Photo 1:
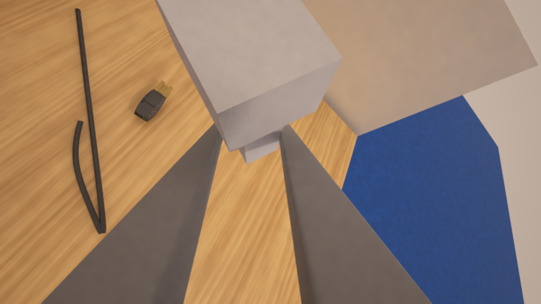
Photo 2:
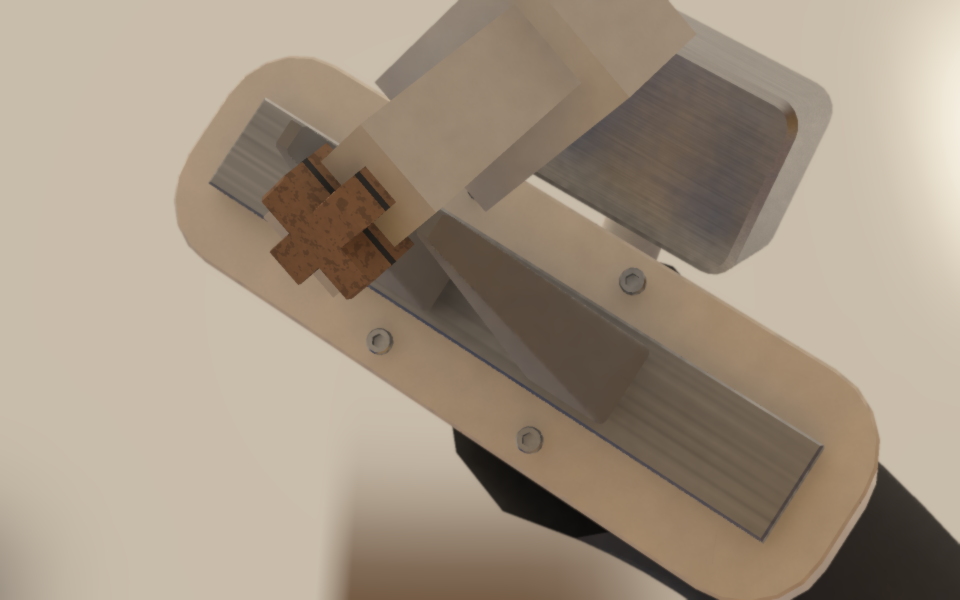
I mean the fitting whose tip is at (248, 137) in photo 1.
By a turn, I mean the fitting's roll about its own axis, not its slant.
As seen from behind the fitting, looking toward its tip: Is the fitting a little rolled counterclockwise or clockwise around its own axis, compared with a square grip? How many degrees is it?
Counterclockwise, 26 degrees
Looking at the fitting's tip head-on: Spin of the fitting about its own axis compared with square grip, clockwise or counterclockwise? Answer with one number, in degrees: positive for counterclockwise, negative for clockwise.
-26
